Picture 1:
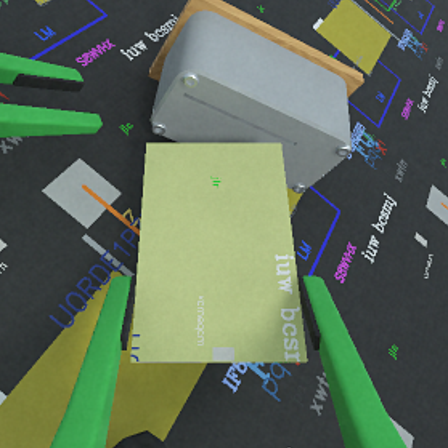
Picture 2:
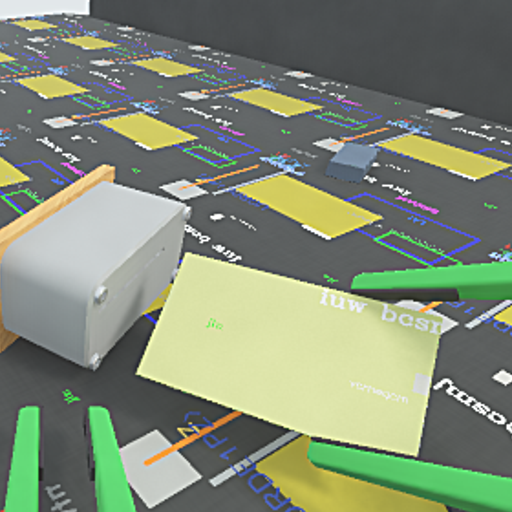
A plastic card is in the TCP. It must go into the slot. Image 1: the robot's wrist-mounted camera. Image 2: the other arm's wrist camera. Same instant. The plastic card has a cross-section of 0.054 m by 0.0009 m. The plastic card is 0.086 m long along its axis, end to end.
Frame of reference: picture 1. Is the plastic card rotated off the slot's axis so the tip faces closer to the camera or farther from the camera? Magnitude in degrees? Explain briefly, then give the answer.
Tip at [213, 143]
50 mm back along its center line: [216, 256]
If it were straight, that would be at [199, 251]
The difference has a component of 4.0 px farther from the camera
At about 1.46 px/mm, that's 4.0 / 1.46 = 2.7 mm
Its back end leans asin(2.7 / 50) = 3° that way, so its tip points closer to the camera
Answer: 3° closer
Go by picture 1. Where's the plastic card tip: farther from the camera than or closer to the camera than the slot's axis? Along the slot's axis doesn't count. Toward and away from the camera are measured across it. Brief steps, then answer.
Picture 1: tip at [213, 143], slot at [241, 120]
Picture 2: tip at [162, 310], slot at [134, 277]
Let g be the gap along the axis, d the offset away from picture 1's camera, and s the offset to the right in picture 1
s ≈ -10.4 mm
In picture 1 it looks 10.1 mm out along the axis: 0.71 g + 0.71 d + 0.02 s = 10.1
In picture 2 it looks 14.1 mm out along the axis: 0.94 g + 0.29 d + 0.16 s = 14.1
Solving: g = 17.8 mm, d = -3.3 mm
Answer: closer
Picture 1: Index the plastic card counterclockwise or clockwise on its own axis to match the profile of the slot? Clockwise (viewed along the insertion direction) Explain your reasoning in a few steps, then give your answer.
Across its tip, its midline runs from [150, 143] to [277, 143]
Matched to the slot, that would run from [154, 125] to [267, 160]
So it's rolled about 26° counterclockwise
Answer: clockwise
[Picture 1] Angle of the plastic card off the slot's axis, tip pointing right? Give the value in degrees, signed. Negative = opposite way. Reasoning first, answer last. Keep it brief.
Tip at [213, 143]
50 mm back along its center line: [216, 256]
If it were straight, that would be at [199, 251]
The difference has a component of 17.1 px right
At about 2.91 px/mm, that's 17.1 / 2.91 = 5.9 mm
Its back end leans asin(5.9 / 50) = 7° that way, so its tip points left
Answer: -7
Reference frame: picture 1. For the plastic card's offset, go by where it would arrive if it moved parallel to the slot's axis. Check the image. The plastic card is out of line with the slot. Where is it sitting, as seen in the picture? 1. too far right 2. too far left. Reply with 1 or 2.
2
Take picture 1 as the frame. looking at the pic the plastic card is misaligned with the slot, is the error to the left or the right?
to the left
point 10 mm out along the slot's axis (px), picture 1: [240, 137]
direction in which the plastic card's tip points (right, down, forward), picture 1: [0.00, -0.82, 0.57]
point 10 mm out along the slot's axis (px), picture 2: [156, 286]
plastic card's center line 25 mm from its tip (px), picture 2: [230, 331]
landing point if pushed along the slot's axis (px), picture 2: [120, 294]
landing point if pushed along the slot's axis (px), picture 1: [217, 113]
